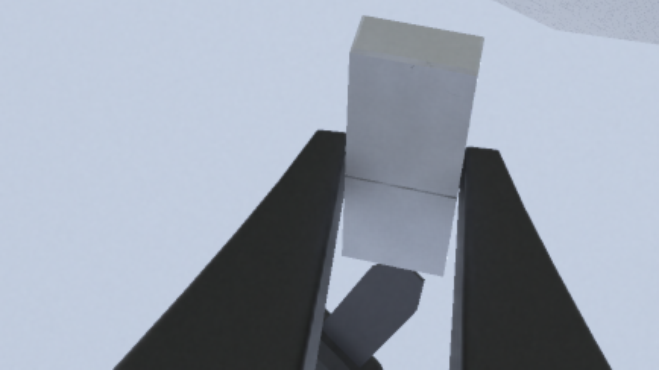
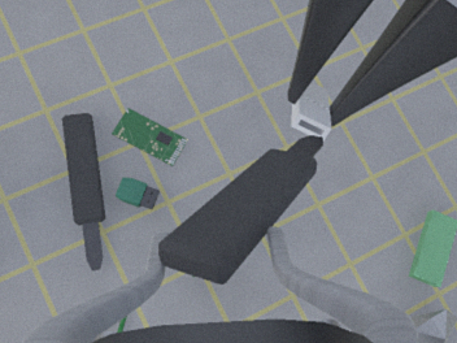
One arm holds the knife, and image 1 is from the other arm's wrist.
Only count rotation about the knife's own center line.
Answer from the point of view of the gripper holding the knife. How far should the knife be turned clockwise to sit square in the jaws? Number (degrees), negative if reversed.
-4
